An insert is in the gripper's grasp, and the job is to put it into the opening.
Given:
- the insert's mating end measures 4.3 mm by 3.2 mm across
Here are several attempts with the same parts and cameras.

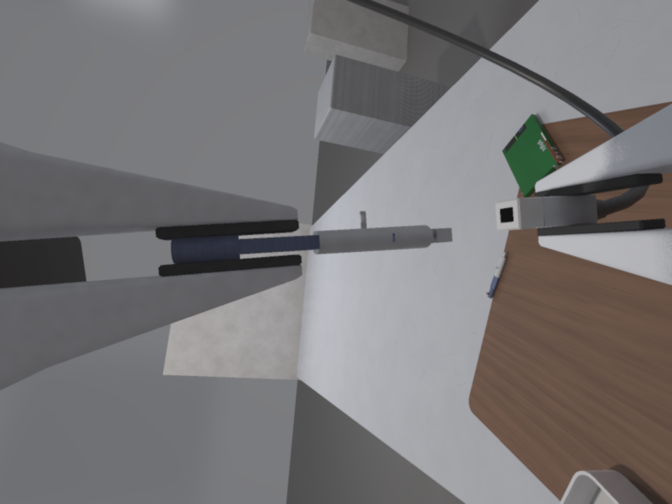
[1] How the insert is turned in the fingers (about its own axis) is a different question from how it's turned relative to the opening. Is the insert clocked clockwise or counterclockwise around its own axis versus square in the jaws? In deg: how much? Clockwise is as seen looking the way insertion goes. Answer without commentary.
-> counterclockwise, 1°
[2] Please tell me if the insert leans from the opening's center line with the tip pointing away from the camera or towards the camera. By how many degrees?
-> 0°
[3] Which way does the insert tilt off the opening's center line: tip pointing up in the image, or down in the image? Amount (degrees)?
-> down, 1°
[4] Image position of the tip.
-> (447, 235)

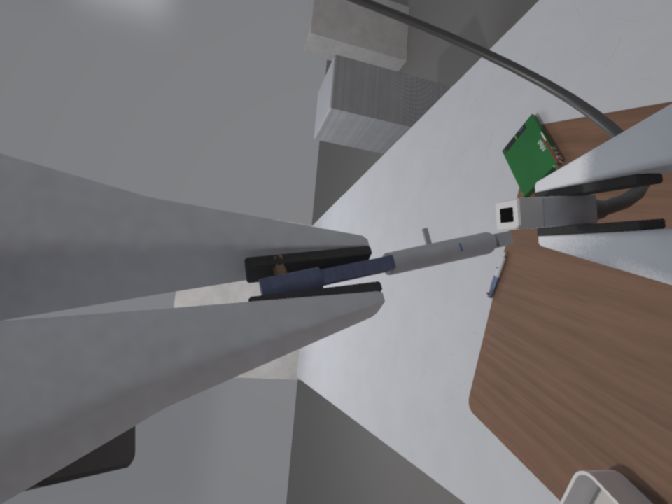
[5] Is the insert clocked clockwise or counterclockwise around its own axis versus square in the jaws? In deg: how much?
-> clockwise, 20°
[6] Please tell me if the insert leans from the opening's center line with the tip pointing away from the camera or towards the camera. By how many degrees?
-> 0°
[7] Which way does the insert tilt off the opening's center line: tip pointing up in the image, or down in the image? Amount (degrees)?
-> up, 6°
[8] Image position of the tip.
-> (506, 238)

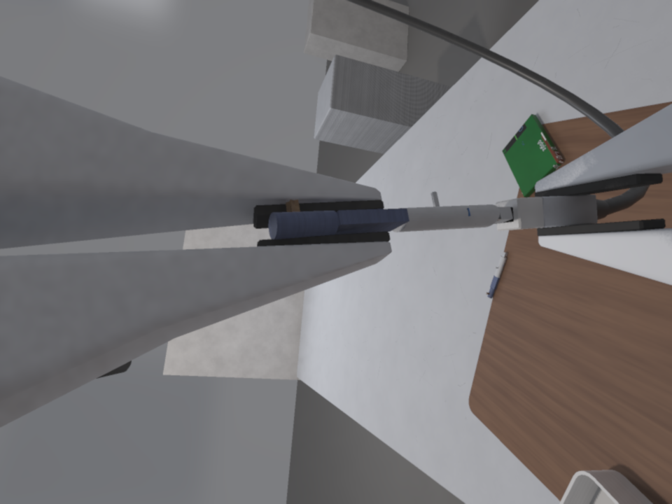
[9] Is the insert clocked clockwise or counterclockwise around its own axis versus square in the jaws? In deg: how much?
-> clockwise, 5°
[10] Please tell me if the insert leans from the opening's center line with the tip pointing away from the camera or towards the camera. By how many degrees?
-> away, 8°
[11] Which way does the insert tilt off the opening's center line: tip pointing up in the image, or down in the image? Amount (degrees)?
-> down, 1°
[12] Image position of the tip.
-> (505, 215)

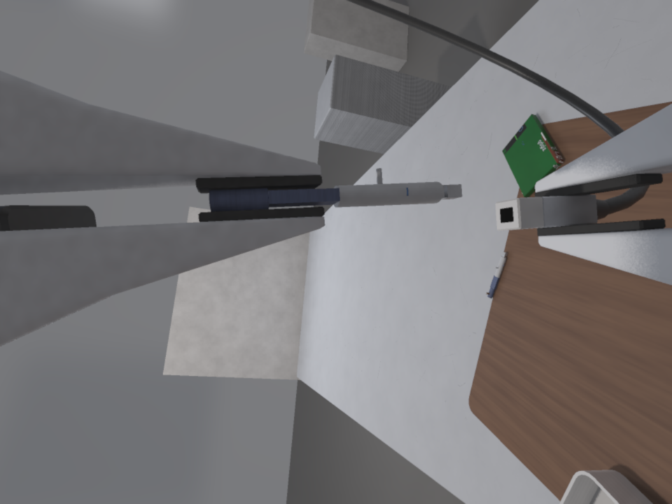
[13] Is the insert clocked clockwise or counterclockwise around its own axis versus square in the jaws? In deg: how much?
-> 0°
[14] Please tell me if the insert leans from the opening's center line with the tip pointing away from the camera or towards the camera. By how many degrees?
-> towards, 3°
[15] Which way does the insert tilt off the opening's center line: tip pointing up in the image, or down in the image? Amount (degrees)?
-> 0°
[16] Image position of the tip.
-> (457, 191)

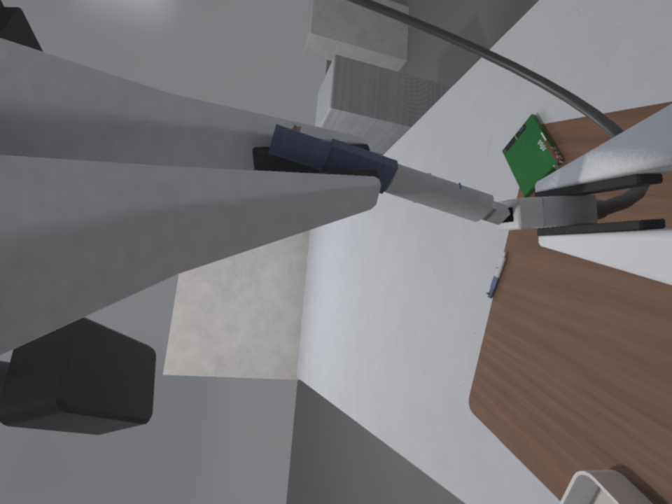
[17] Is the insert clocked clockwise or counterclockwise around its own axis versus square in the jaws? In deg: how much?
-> clockwise, 1°
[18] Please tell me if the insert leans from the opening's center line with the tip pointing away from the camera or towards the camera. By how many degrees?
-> towards, 2°
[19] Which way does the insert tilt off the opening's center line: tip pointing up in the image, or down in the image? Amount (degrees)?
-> down, 19°
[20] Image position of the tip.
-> (503, 215)

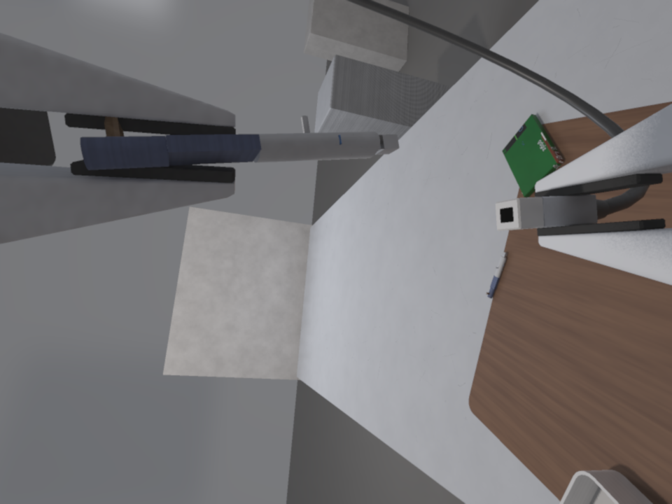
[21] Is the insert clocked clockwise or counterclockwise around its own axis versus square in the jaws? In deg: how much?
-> counterclockwise, 22°
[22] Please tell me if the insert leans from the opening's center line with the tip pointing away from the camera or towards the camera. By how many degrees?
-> away, 10°
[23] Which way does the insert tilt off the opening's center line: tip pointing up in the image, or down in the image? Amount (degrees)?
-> up, 2°
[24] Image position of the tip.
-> (393, 144)

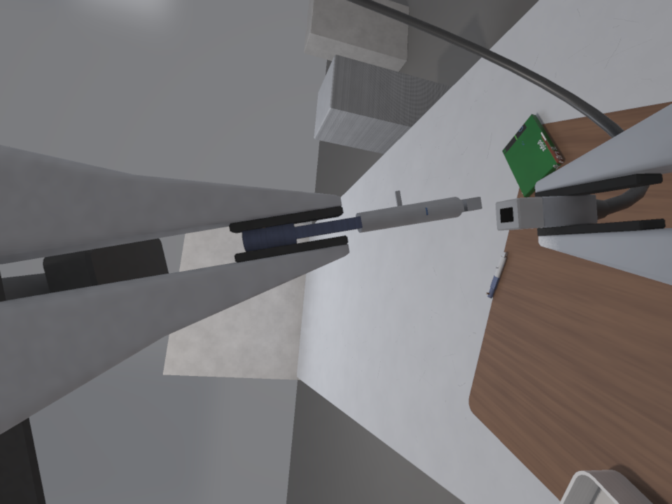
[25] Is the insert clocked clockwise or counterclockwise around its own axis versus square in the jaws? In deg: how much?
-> 0°
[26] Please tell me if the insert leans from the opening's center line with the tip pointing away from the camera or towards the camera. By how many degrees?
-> towards, 8°
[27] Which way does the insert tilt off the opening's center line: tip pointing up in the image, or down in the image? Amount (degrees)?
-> up, 6°
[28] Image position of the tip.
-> (477, 203)

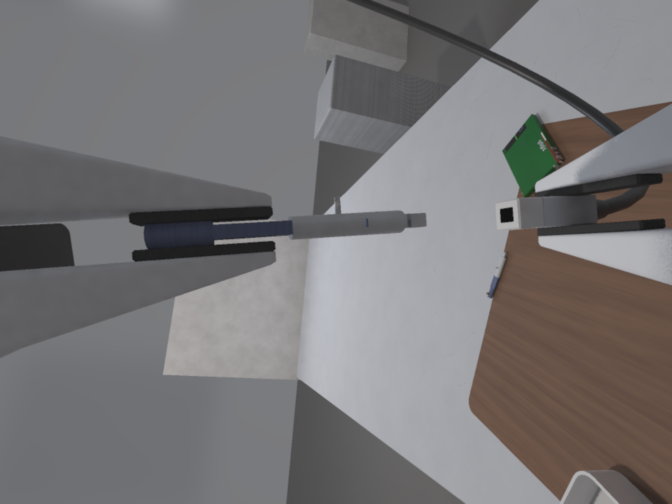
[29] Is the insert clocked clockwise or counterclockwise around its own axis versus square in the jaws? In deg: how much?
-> 0°
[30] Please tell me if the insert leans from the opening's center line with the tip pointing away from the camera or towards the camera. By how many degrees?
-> 0°
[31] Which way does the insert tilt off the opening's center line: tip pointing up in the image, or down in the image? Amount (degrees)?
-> 0°
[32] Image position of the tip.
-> (422, 220)
